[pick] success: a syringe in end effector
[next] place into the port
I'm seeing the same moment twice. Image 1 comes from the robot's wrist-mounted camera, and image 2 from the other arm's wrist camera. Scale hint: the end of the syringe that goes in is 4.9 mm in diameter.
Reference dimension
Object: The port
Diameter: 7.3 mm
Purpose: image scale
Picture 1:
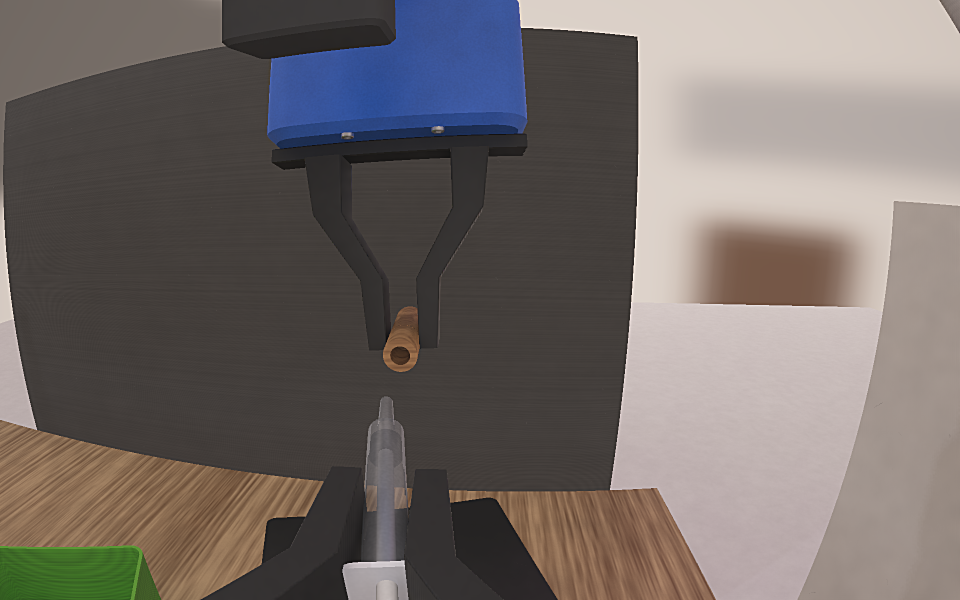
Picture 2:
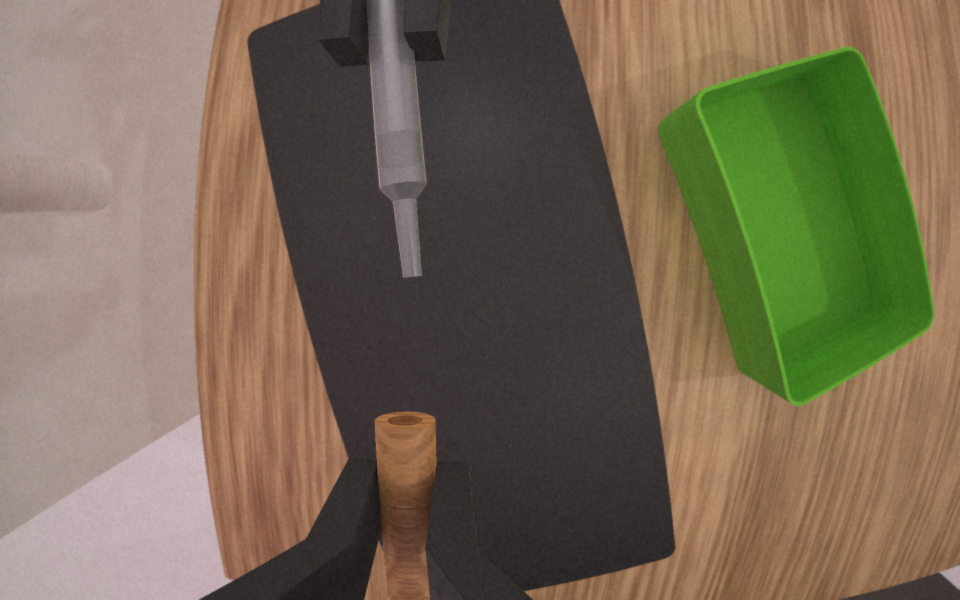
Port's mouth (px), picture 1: x=400, y=355
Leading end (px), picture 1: x=386, y=402
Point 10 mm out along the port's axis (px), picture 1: x=397, y=366
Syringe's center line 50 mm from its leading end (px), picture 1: x=385, y=501
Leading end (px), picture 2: x=412, y=276
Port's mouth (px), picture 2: x=405, y=420
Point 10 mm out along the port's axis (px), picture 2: x=403, y=373
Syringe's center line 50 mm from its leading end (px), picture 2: x=391, y=56
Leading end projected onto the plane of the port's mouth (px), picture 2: x=415, y=414
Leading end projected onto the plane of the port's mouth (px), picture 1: x=396, y=366
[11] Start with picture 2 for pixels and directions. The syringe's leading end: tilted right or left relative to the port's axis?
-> Right
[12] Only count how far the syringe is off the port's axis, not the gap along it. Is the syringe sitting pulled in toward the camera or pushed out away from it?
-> Pushed out away from the camera, 4 mm.
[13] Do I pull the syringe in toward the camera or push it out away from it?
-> Pull it in toward the camera, 4 mm.
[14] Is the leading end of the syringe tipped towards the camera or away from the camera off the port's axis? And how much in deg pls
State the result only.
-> Towards, 2°
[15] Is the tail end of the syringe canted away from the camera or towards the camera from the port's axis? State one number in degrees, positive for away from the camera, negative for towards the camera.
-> +2
